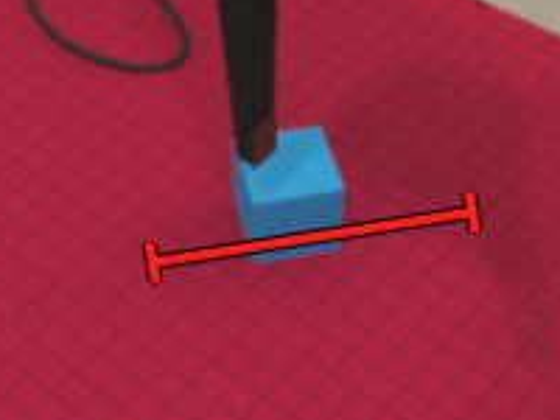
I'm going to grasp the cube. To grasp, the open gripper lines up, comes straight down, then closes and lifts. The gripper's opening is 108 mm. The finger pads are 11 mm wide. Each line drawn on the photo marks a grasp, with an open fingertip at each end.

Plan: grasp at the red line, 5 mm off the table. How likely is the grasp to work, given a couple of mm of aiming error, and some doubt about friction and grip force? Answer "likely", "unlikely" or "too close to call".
likely
